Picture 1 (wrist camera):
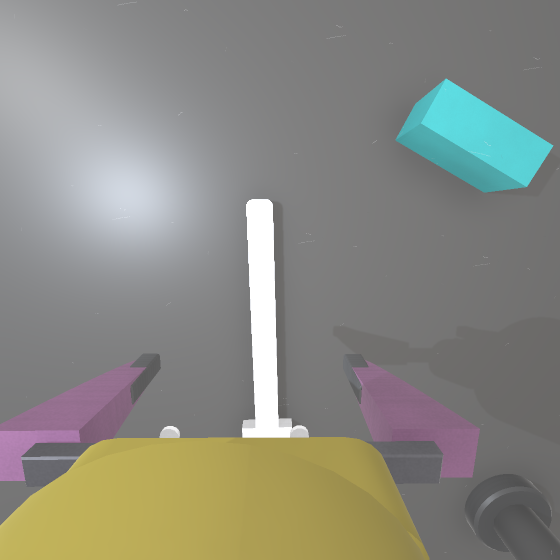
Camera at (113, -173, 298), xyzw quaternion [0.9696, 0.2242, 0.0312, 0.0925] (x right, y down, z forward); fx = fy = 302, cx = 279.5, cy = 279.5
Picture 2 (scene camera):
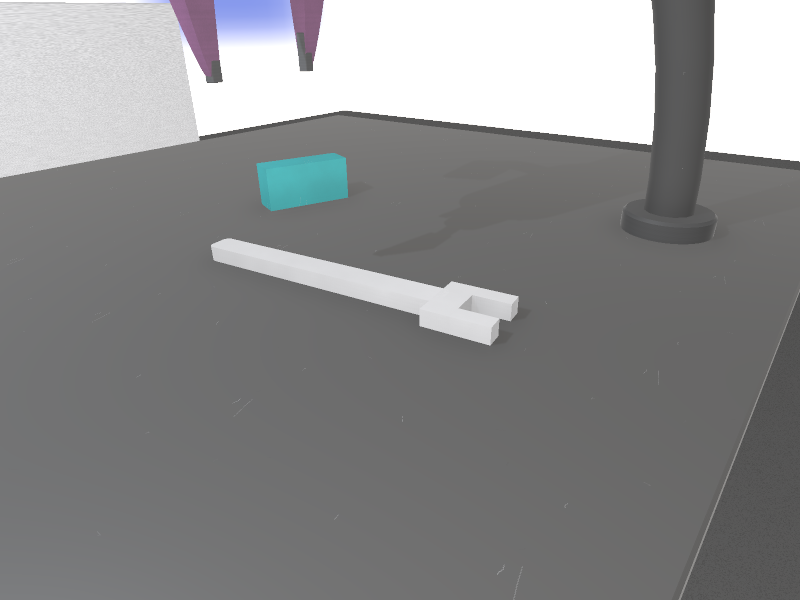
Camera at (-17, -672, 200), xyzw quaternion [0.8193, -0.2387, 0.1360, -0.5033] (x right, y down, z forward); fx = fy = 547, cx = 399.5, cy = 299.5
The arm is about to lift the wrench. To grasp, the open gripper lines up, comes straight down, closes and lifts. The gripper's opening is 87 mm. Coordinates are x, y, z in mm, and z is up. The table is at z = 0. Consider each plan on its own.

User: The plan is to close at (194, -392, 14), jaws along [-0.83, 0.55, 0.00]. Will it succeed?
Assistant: No

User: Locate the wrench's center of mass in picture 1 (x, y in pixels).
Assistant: (265, 358)

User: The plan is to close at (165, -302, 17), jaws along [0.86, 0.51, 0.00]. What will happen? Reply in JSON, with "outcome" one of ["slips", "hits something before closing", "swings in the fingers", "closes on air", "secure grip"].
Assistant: {"outcome": "closes on air"}

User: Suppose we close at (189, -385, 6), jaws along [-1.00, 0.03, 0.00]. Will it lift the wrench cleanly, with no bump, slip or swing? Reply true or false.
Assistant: false

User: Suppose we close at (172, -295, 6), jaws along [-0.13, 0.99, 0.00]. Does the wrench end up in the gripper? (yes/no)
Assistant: no
